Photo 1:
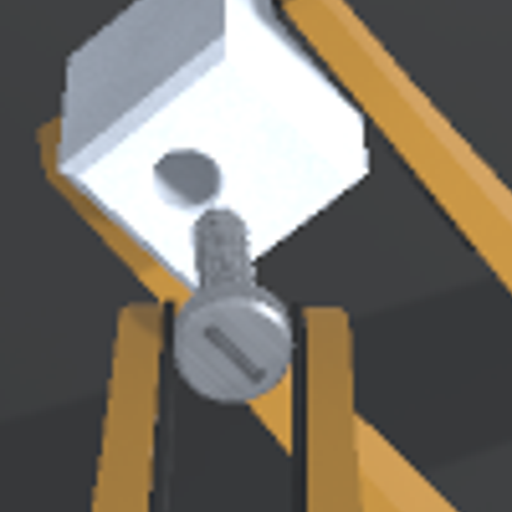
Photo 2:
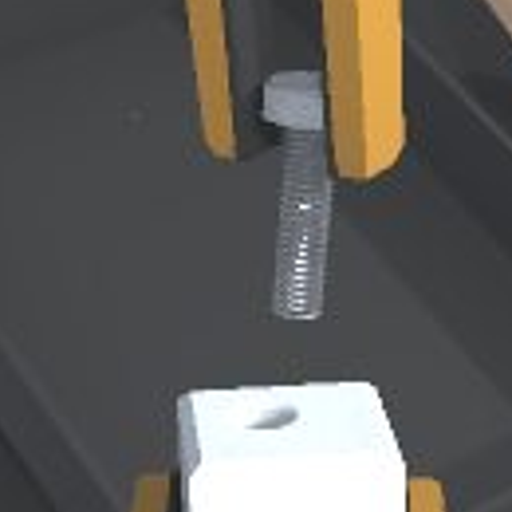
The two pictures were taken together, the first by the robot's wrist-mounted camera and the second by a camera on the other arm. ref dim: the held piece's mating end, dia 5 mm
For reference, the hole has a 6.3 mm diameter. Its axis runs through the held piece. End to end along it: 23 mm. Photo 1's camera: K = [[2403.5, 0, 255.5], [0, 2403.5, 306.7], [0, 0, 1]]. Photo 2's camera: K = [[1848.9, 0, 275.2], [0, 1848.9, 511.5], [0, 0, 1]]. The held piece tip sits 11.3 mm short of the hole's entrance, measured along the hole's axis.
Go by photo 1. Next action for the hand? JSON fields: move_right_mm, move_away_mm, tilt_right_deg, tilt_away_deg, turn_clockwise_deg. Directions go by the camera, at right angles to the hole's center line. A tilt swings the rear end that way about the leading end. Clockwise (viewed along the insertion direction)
{"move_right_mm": -3.2, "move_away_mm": 1.7, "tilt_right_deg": -3, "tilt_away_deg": 6, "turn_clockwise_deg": 0}

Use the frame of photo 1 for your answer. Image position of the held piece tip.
[219, 230]

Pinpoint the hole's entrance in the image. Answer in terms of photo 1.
[183, 182]

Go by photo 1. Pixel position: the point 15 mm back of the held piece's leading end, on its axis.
[229, 309]

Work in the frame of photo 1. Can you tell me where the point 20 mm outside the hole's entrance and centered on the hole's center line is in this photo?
[182, 300]

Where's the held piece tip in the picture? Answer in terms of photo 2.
[296, 311]

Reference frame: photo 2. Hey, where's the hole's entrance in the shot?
[262, 415]

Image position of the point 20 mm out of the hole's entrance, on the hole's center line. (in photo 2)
[258, 225]

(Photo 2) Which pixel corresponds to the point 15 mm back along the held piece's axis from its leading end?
[309, 160]

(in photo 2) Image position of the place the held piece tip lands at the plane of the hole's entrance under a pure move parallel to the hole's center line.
[298, 416]

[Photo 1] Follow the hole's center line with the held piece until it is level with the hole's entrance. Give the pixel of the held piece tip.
[219, 166]
